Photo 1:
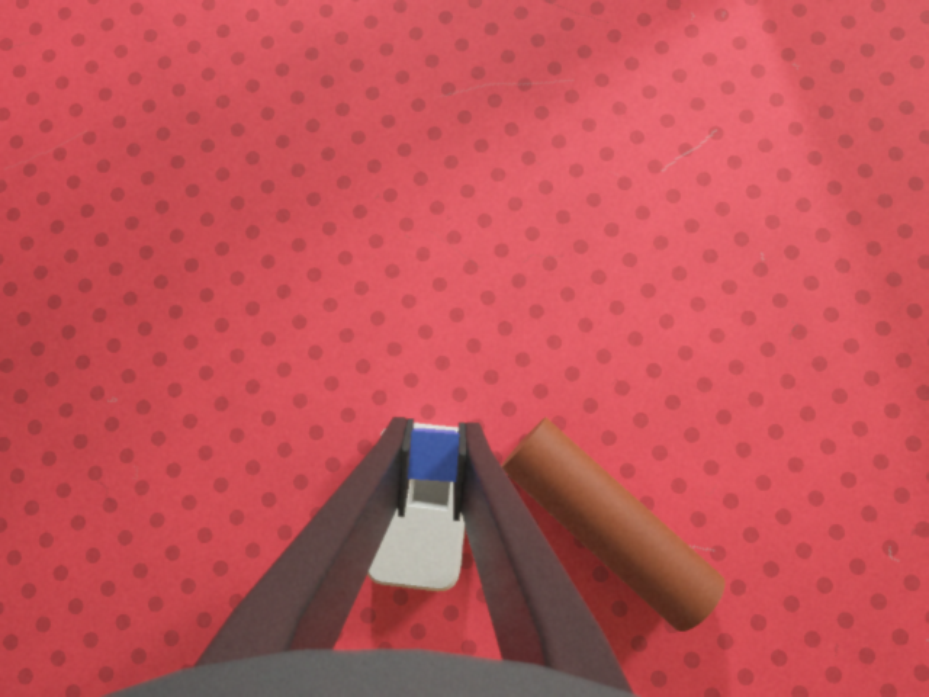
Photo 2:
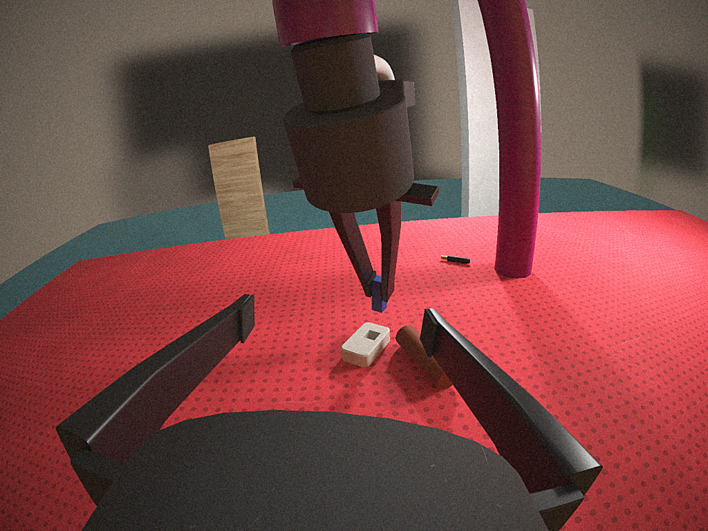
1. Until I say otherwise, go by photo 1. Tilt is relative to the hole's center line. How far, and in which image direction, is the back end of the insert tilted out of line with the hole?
5° to the right

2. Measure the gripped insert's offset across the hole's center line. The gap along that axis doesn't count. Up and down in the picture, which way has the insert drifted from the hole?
Up

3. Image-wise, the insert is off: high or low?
High

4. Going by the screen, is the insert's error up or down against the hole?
The error is up on the screen.

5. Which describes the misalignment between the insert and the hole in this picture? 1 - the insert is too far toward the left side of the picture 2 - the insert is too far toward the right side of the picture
2
